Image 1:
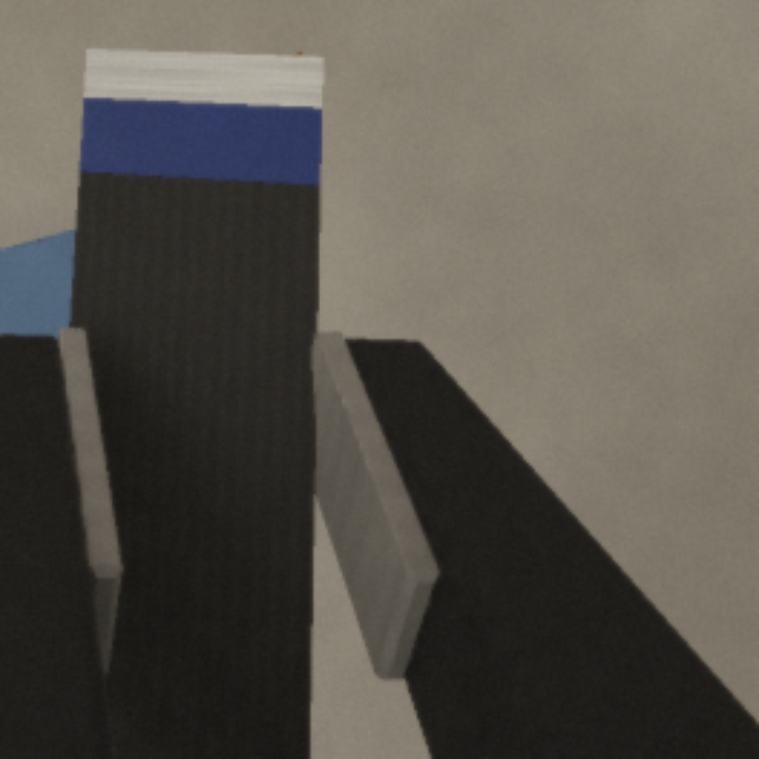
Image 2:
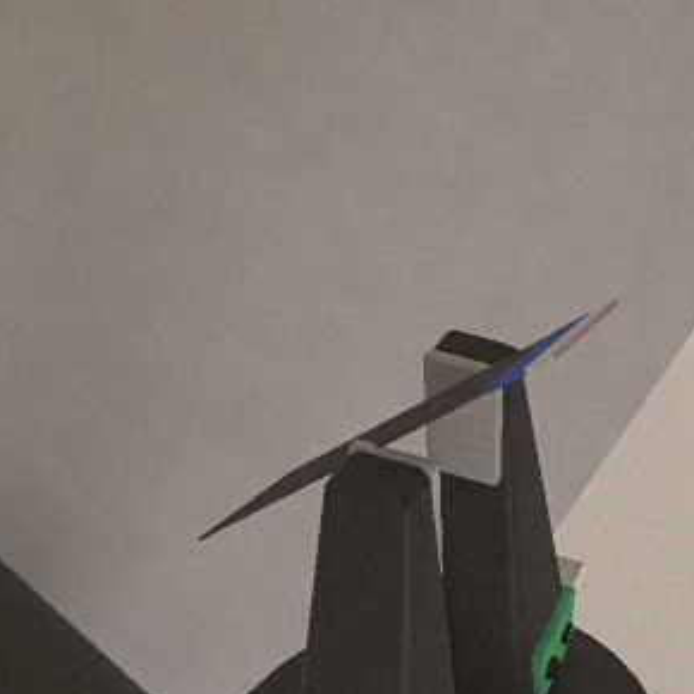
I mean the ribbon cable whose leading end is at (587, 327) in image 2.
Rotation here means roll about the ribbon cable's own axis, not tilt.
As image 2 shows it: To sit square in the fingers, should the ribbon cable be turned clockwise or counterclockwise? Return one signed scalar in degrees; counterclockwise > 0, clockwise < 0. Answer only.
+12

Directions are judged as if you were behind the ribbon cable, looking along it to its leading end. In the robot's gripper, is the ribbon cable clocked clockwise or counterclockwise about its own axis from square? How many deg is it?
Counterclockwise, 12°

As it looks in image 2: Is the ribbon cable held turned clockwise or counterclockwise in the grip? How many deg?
Clockwise, 12°

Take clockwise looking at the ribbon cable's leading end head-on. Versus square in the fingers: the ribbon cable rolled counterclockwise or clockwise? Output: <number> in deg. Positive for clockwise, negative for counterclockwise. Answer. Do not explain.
+12
